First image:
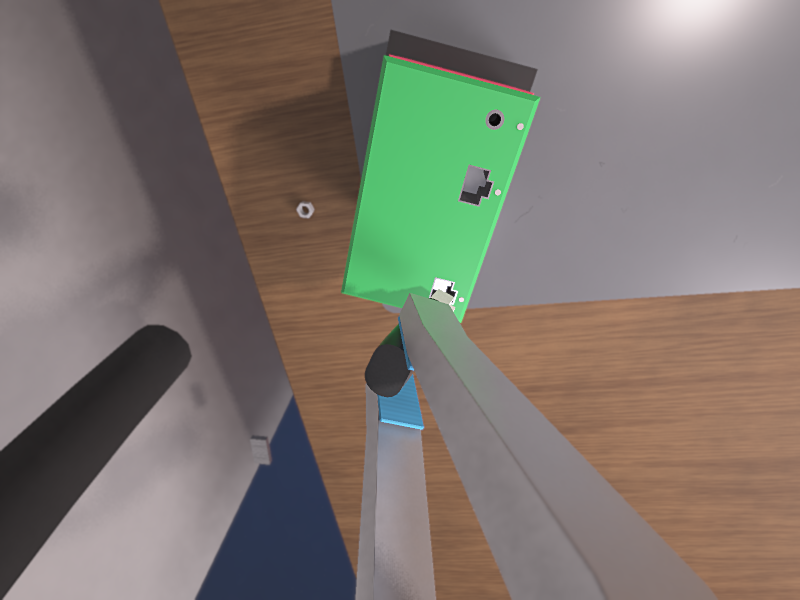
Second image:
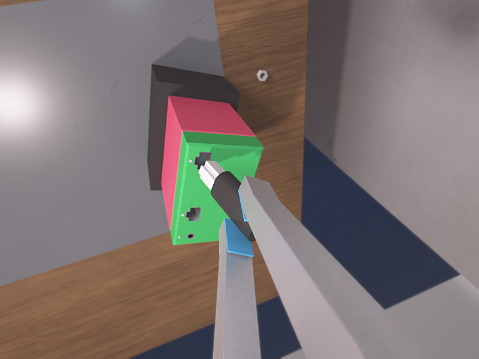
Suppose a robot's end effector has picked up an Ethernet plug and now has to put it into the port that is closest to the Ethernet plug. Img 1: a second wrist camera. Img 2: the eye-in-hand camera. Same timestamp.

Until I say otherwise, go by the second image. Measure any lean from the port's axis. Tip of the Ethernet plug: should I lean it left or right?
Right.

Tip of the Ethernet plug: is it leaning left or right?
Left.

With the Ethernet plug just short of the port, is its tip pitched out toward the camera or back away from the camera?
Out toward the camera

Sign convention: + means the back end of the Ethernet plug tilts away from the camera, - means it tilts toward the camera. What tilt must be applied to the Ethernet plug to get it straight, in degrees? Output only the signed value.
-9.9

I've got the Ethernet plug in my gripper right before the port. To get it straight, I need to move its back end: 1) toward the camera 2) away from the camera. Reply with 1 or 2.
1

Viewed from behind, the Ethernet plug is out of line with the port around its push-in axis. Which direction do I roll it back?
Counterclockwise
